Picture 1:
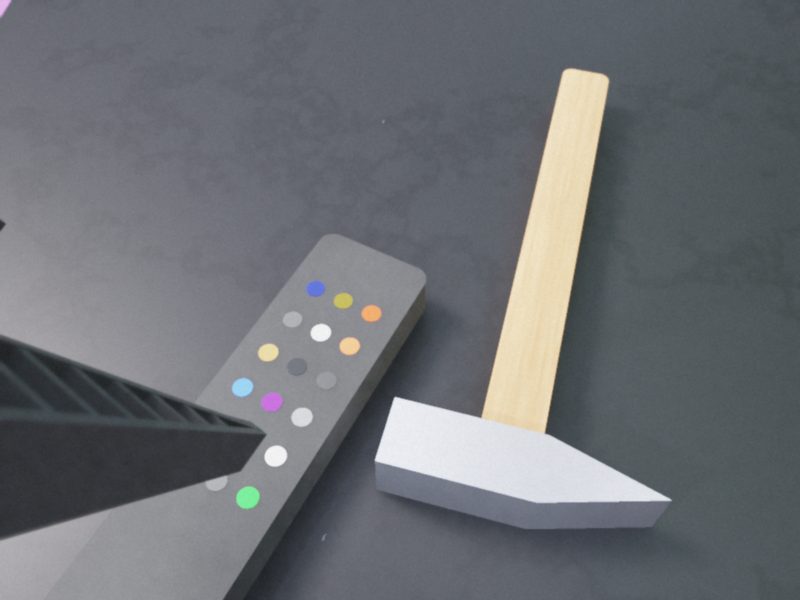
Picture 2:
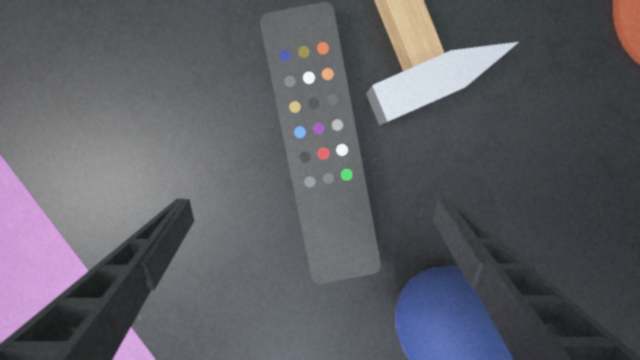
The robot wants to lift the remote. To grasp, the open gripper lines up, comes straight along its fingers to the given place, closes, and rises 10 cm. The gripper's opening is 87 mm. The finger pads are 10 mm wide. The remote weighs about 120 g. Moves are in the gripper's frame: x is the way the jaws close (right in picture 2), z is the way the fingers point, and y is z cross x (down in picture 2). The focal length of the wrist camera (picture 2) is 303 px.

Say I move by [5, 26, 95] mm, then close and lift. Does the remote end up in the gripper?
Yes.
